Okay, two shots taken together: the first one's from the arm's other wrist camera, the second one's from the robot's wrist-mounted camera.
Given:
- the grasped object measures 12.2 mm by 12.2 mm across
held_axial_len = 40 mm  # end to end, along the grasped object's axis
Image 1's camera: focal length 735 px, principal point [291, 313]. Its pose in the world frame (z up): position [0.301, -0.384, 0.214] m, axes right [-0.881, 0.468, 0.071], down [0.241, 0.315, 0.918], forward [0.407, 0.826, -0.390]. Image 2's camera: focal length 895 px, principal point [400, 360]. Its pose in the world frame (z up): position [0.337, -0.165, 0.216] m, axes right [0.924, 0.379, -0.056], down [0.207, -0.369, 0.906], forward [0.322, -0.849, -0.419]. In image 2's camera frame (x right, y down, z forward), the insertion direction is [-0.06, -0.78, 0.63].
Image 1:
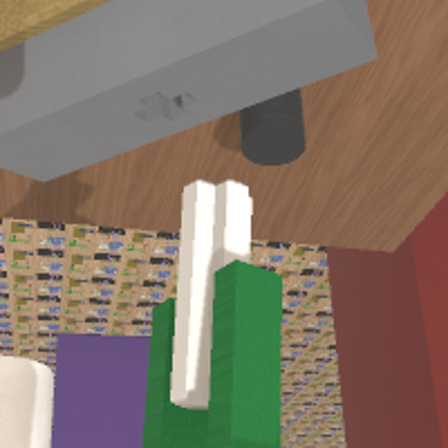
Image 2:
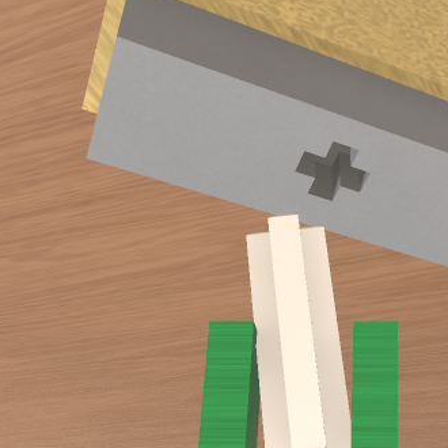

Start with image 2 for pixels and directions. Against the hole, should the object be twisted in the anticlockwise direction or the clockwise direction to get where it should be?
clockwise
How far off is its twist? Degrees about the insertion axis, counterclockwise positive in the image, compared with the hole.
+25.4
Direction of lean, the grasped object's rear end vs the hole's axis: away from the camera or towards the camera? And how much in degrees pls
away, 10.8 degrees
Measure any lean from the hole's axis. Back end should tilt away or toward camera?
toward
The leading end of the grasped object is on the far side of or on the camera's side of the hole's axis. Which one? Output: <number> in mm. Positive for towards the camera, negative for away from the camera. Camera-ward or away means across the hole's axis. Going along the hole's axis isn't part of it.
2.6
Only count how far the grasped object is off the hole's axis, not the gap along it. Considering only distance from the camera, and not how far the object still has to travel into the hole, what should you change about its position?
Move it farther from the camera
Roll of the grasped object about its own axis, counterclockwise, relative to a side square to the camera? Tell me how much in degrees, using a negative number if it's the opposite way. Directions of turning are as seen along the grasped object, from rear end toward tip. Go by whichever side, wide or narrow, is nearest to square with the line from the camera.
1.5
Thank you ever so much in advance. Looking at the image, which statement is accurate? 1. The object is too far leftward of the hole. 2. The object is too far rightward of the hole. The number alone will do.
1
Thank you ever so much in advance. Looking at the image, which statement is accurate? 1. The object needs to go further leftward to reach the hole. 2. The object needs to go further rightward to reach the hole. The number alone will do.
2
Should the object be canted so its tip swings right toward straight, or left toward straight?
Right
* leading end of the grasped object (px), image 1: [218, 189]
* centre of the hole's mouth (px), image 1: [165, 107]
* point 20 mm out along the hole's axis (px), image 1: [182, 206]
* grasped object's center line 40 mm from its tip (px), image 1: [207, 406]
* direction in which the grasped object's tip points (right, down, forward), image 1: [0.03, -0.98, 0.21]
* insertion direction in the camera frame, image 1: [-0.18, -0.97, 0.15]
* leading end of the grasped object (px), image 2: [286, 235]
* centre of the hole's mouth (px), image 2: [332, 172]
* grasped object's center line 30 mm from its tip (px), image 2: [305, 404]
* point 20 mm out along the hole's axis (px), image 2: [334, 251]
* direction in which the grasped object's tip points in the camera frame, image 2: [-0.15, -0.88, 0.46]
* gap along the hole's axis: 19.2 mm
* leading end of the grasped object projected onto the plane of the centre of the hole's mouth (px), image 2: [288, 159]
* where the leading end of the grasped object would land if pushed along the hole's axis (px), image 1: [201, 92]
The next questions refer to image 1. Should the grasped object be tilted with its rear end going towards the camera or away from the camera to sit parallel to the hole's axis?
away
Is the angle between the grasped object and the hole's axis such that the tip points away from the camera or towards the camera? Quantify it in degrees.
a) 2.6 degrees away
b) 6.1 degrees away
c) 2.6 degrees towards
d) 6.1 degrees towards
a
